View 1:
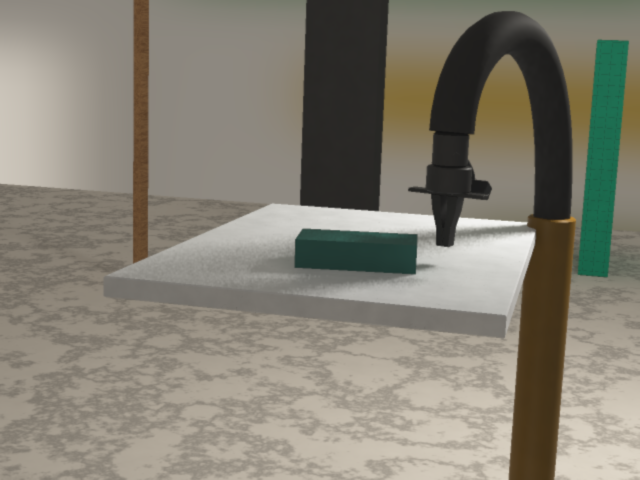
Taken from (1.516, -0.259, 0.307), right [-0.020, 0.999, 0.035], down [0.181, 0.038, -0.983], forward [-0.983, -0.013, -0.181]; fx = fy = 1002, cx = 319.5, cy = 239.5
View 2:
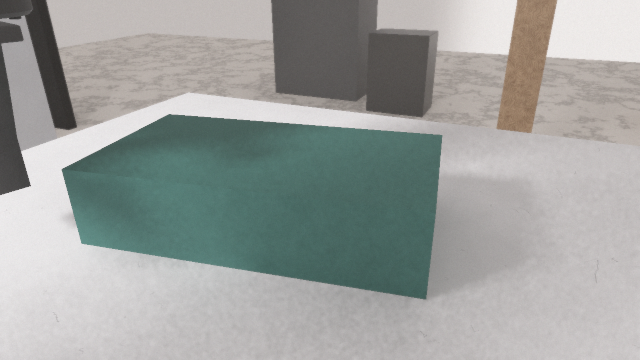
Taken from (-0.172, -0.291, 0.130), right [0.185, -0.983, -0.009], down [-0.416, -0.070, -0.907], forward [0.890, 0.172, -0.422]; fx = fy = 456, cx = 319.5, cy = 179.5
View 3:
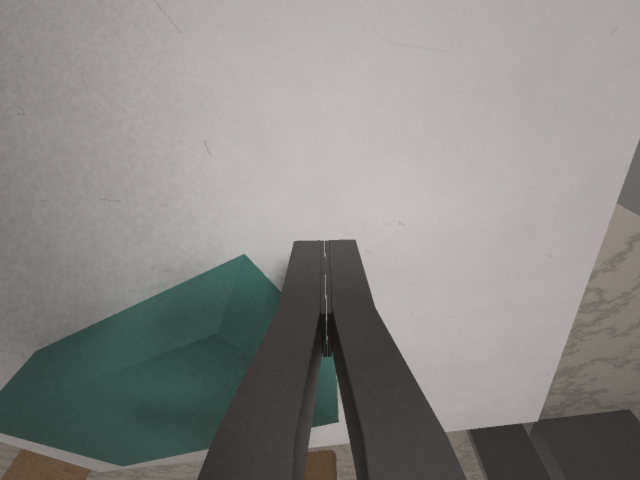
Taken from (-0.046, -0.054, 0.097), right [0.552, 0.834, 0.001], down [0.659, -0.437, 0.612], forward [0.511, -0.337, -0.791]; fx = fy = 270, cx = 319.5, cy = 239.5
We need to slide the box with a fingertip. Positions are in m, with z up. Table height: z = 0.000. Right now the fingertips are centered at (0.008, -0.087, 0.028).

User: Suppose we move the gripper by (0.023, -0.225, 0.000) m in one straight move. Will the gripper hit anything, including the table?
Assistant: Yes

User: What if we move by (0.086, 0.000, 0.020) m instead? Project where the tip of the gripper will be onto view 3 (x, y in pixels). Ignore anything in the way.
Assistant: (429, 409)
